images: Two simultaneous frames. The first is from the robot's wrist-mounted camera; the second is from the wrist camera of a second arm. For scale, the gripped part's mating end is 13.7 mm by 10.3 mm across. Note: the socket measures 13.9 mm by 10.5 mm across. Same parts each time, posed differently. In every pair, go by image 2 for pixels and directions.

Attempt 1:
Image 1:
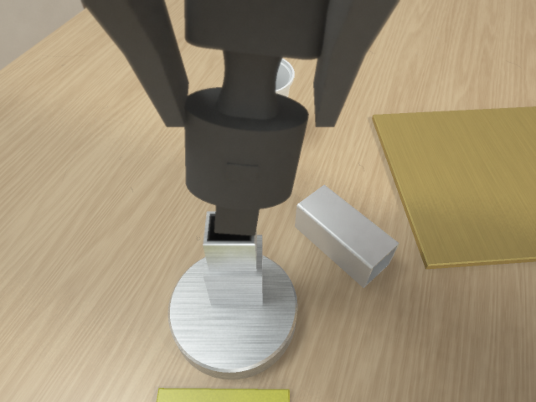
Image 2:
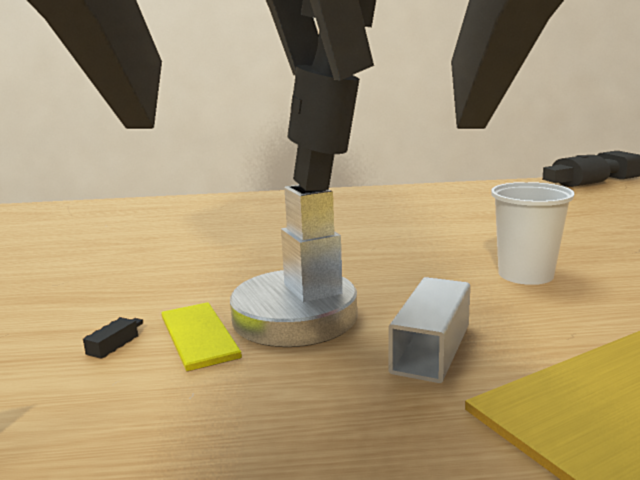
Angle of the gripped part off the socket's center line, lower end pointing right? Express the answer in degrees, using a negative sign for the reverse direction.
-10.8

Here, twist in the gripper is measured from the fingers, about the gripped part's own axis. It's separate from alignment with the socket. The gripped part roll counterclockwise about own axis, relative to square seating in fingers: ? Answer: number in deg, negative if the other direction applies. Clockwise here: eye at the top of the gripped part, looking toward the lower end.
0.5

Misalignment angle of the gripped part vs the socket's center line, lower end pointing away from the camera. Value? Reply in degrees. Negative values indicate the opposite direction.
3.3
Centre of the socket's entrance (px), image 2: (308, 188)
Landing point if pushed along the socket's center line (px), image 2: (310, 189)
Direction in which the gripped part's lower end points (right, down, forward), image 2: [-0.16, 0.92, 0.36]

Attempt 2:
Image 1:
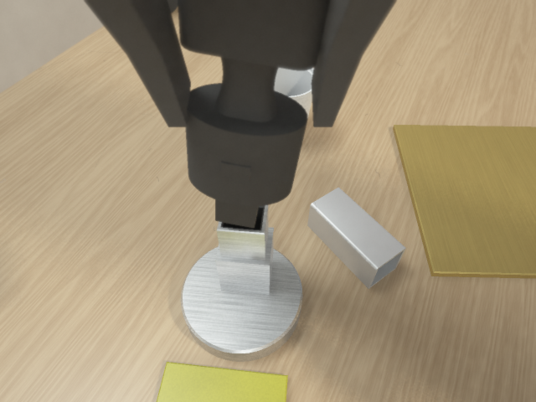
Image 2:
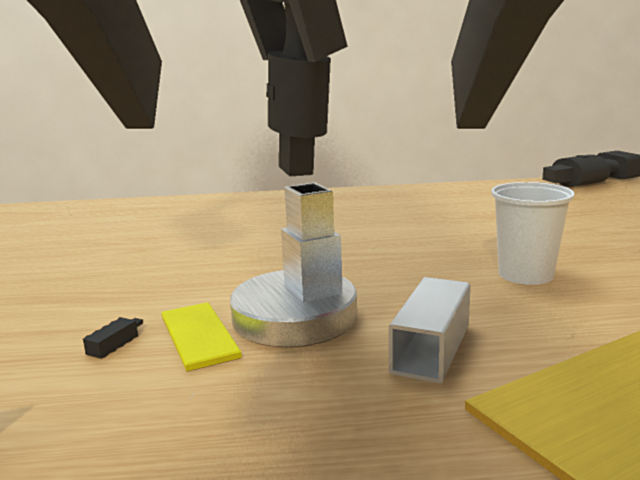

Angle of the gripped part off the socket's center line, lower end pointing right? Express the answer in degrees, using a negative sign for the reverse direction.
-4.6

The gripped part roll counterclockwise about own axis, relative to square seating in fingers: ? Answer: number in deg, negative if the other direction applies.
-8.3

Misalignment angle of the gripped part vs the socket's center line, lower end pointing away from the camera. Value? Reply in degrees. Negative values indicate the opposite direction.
4.7
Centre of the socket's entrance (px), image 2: (308, 188)
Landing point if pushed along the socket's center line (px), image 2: (296, 189)
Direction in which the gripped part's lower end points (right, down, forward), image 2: [-0.05, 0.92, 0.39]

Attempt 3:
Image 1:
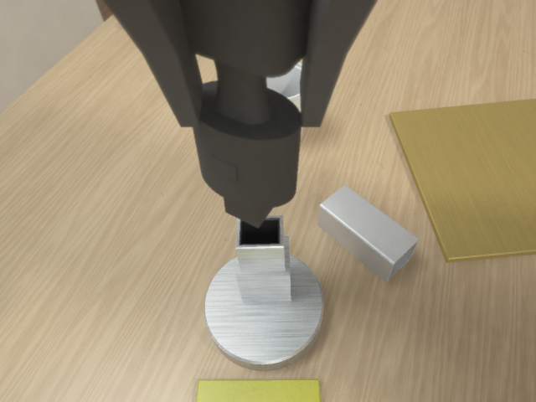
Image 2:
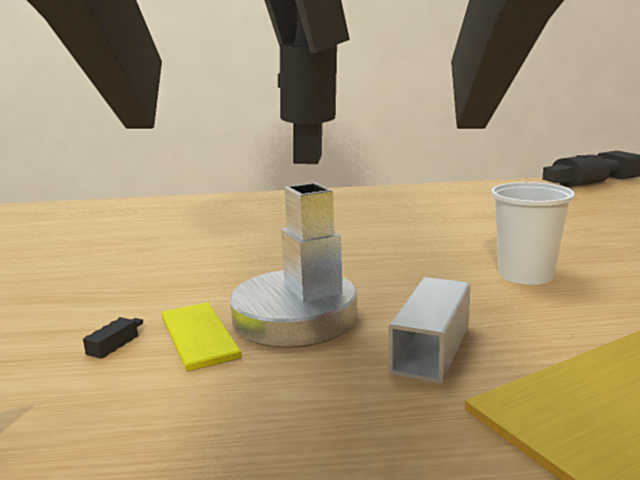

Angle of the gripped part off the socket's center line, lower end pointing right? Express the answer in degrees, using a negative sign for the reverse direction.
-3.1

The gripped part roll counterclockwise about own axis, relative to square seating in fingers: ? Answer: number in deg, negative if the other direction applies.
-30.2

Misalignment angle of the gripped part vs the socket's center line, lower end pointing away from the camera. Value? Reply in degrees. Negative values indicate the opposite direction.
2.2
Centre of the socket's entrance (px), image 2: (308, 188)
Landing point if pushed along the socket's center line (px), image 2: (309, 186)
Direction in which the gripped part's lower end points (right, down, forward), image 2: [-0.02, 0.94, 0.35]
